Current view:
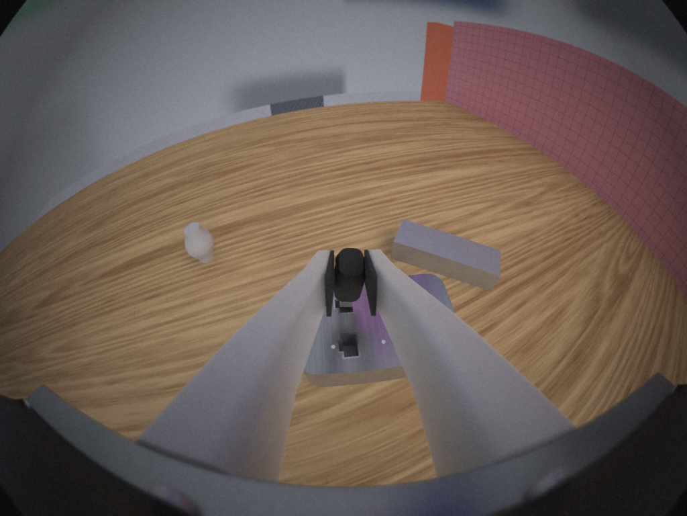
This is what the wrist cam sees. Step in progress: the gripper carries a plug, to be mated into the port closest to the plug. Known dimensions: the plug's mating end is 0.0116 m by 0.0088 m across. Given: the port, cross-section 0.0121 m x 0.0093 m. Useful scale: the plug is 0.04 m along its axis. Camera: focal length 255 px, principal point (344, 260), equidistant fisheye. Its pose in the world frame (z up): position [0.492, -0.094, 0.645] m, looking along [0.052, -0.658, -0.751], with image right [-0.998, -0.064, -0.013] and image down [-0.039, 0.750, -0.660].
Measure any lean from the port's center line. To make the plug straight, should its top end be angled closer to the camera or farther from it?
It should be angled farther from the camera.

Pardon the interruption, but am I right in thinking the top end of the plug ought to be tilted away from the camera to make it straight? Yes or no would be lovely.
Yes

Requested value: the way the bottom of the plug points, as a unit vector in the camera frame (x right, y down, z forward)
[-0.05, 0.49, 0.87]

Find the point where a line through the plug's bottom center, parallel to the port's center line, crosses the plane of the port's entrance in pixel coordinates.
(345, 301)

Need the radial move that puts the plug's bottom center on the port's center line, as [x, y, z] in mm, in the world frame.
[0.0, 1.2, 0.0]

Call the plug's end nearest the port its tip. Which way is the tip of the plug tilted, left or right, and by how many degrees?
Left, 4 degrees

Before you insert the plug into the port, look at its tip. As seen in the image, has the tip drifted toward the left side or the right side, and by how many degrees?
The left side, 4 degrees

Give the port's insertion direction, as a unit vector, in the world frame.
[0.00, 0.00, -1.00]

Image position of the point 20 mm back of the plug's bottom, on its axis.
(348, 281)

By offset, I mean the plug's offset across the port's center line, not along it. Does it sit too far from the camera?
Yes.

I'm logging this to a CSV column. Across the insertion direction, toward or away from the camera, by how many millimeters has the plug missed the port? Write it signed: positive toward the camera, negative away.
-1

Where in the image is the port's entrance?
(345, 302)

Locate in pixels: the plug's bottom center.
(345, 297)

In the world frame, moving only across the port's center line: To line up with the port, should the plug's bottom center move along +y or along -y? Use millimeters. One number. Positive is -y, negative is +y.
-1
